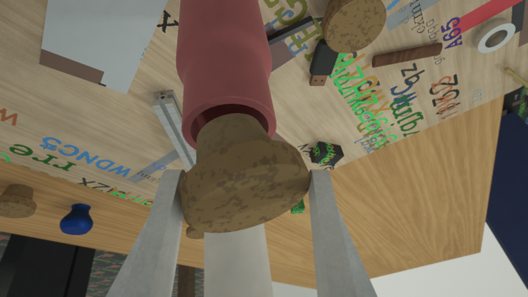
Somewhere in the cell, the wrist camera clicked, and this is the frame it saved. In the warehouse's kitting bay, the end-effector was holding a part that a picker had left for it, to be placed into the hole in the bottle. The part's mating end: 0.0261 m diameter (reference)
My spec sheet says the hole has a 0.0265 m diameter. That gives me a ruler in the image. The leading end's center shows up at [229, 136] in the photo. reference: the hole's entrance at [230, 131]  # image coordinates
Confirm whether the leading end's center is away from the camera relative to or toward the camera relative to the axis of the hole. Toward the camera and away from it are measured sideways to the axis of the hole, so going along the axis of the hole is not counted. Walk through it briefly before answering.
Leading end at [229, 136], hole at [230, 131]
Gap along the axis ≈ 4.0 mm
Pushed straight in, it lands at [228, 127]
Its miss has a component of 4.6 px toward the camera
Scale that way ≈ 1.91 px/mm
Offset = 4.6 / 1.91 = 2.4 mm
Final answer: toward

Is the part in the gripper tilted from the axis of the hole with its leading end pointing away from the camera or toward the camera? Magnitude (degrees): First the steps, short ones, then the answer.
Leading end at [229, 136]
20 mm back along its center line: [246, 189]
If it were straight, that would be at [233, 190]
The difference has a component of 0.4 px away from the camera
At about 1.65 px/mm, that's 0.4 / 1.65 = 0.2 mm
Its back end leans asin(0.2 / 20) = 1° that way, so its leading end points toward the camera
Final answer: toward, 1°
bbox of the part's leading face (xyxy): [196, 113, 260, 156]
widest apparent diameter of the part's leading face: 66 px
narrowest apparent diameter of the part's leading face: 40 px
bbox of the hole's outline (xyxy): [190, 103, 268, 154]
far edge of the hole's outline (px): [232, 153]
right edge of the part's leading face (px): [260, 129]
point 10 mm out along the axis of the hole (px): [232, 155]
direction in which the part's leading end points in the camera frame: [-0.31, -0.78, 0.54]
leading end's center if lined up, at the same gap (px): [231, 140]
